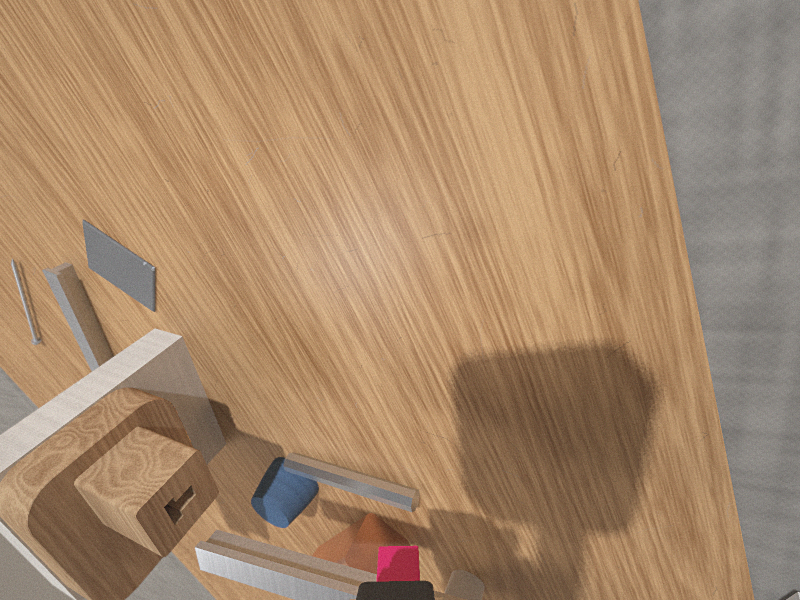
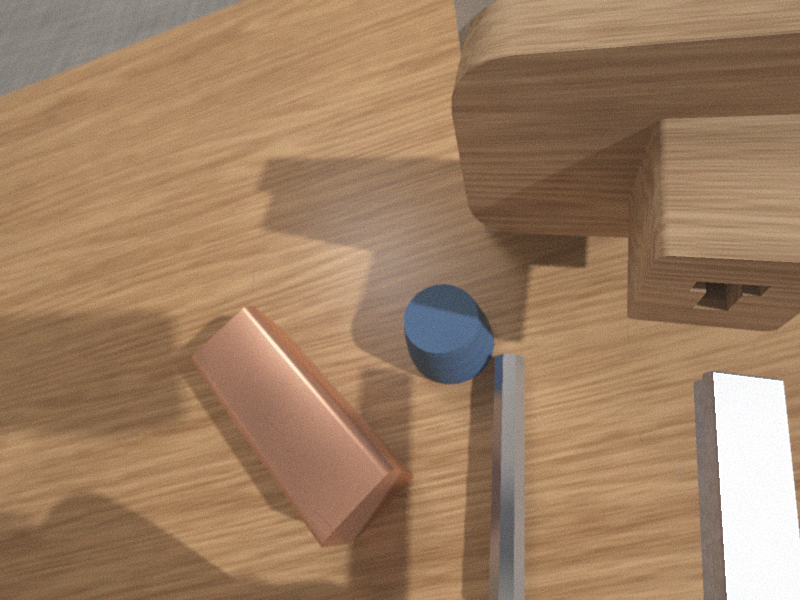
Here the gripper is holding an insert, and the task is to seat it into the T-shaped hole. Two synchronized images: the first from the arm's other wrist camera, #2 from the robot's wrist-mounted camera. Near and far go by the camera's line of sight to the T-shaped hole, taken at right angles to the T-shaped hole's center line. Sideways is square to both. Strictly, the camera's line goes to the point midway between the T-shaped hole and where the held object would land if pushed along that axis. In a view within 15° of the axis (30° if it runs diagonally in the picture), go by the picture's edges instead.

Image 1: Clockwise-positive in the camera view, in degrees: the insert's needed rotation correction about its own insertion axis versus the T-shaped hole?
-13°
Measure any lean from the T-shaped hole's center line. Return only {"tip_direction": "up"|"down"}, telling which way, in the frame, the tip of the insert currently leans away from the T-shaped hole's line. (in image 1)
{"tip_direction": "down"}
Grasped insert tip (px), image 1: x=207, y=545
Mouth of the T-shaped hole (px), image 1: x=181, y=502
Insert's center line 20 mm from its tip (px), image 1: x=269, y=564
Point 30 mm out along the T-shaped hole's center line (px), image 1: x=262, y=541
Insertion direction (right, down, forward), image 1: [-0.91, -0.18, 0.37]
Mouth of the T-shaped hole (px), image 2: x=721, y=297
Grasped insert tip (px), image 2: x=725, y=378
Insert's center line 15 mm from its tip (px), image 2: x=734, y=500
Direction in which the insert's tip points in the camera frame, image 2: [0.14, -0.95, 0.28]
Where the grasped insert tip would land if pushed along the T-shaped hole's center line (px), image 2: x=718, y=277
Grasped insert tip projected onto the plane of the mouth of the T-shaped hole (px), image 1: x=168, y=525
